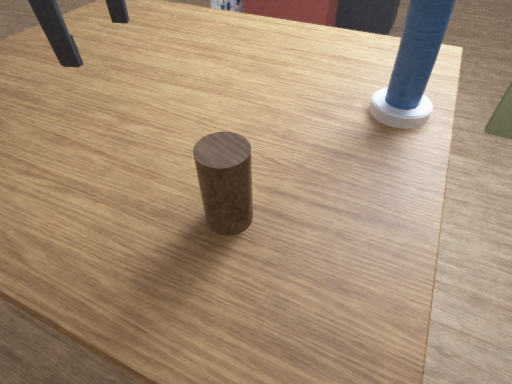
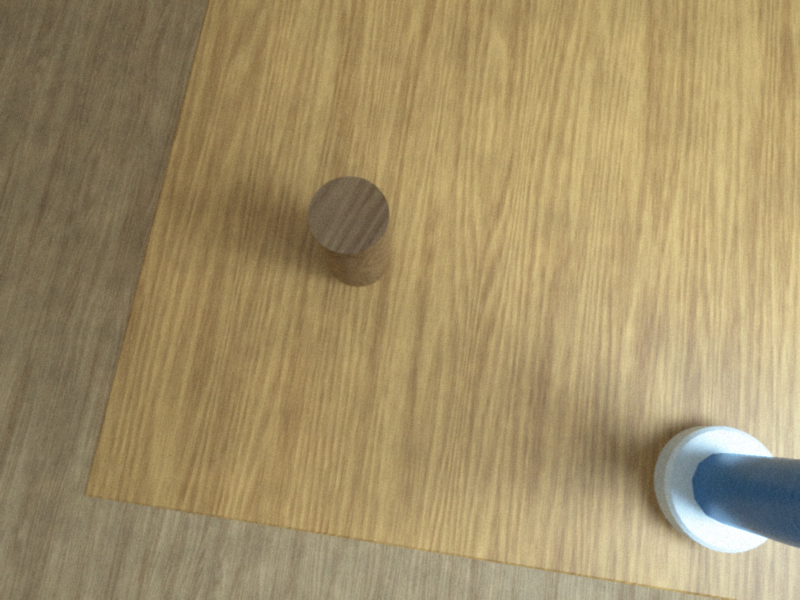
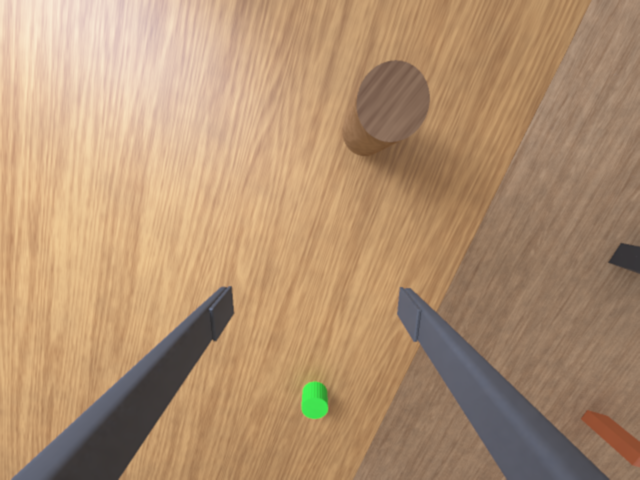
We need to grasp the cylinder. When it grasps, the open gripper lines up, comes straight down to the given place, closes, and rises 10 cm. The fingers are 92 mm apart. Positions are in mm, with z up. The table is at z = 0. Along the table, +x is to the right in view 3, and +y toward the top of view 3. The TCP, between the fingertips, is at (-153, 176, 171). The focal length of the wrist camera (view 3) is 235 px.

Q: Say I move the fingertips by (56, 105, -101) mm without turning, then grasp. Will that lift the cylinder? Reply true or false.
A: true
